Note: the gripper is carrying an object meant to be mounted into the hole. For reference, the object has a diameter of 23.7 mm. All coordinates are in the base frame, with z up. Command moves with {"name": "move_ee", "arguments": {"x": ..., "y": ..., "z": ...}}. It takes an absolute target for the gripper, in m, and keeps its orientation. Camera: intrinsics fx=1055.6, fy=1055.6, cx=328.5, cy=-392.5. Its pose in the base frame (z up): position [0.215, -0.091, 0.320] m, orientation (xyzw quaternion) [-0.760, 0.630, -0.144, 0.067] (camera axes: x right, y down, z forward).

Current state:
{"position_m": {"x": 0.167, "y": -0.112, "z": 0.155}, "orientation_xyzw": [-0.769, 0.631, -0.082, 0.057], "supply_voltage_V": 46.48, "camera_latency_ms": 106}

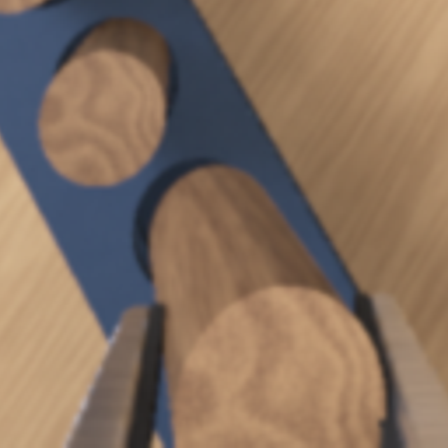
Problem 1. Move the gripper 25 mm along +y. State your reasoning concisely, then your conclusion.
Now at {"x": 0.167, "y": -0.112, "z": 0.155}
Move by {"x": 0.000, "y": 0.025, "z": 0.000}
x: 0.167 + 0.000 = 0.167
y: -0.112 + 0.025 = -0.087
z: 0.155 + 0.000 = 0.155
So: {"name": "move_ee", "arguments": {"x": 0.167, "y": -0.087, "z": 0.155}}
